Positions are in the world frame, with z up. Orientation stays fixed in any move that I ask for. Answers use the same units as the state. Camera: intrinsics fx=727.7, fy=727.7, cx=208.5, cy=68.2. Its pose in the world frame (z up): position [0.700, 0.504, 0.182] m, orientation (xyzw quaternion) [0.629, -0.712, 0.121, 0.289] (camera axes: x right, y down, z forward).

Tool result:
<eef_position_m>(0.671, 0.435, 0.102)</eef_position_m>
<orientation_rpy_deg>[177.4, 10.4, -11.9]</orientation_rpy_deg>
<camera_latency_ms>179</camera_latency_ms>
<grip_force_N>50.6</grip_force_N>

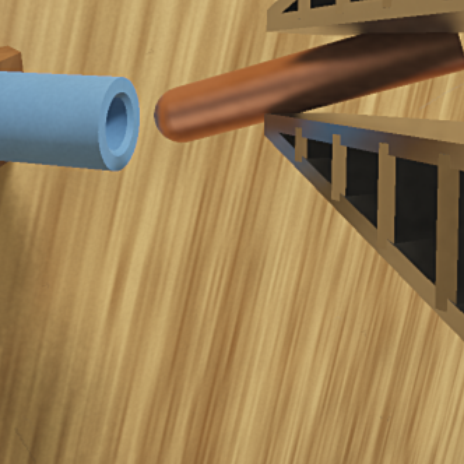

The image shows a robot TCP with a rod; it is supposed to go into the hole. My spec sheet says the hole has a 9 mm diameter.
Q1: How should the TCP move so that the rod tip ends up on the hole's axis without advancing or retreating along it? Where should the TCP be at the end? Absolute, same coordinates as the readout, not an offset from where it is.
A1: (0.668, 0.431, 0.099)

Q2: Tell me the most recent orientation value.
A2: [177.4, 10.4, -11.9]
